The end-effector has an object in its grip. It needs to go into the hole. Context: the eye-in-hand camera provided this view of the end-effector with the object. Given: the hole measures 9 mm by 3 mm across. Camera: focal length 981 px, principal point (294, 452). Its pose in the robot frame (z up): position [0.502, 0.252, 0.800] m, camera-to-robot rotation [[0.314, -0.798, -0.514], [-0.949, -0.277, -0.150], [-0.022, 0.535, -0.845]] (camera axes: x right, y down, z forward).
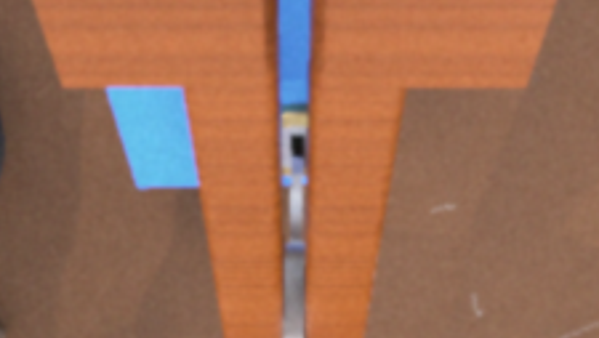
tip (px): (297, 161)
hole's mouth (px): (297, 147)
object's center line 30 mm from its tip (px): (294, 296)
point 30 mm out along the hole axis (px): (297, 272)
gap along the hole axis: 11.0 mm
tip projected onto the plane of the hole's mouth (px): (297, 115)
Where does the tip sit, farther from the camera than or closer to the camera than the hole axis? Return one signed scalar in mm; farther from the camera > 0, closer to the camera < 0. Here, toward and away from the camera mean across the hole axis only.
-10.5
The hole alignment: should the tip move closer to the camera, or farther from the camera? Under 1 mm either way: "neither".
farther
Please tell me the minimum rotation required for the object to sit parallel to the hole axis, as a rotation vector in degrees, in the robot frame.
[1, 0, 1]
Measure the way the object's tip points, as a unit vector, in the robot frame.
[0.59, 0.20, -0.78]
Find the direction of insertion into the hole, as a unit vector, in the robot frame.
[0.59, 0.21, -0.78]
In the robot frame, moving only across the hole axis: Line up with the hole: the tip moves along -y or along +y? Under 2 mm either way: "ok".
-y
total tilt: 1°
